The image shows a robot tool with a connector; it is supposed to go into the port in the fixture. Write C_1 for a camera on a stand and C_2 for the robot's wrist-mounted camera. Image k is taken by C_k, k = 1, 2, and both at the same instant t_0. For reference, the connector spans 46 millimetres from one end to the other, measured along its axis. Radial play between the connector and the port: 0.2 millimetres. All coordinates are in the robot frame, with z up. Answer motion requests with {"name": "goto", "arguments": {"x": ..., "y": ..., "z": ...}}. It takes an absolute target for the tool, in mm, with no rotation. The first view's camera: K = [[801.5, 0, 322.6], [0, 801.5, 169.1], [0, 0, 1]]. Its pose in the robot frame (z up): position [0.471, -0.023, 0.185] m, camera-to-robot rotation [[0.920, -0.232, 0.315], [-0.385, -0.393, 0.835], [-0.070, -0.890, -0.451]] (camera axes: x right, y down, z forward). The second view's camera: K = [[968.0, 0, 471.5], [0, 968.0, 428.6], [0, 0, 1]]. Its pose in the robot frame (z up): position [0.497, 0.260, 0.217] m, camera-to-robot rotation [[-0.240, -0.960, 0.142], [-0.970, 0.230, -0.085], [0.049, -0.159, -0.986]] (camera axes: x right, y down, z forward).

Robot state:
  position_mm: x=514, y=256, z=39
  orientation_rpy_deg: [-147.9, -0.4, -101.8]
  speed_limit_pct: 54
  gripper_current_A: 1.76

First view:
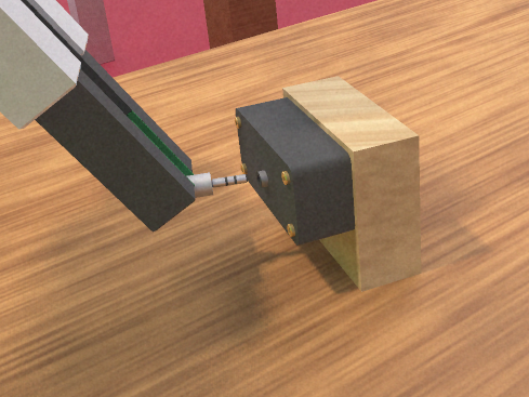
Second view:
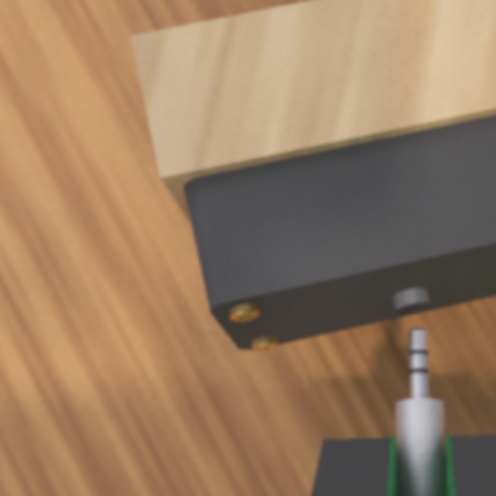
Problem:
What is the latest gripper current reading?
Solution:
1.76 A

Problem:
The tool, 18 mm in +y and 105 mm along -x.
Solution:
{"name": "goto", "arguments": {"x": 409, "y": 274, "z": 39}}
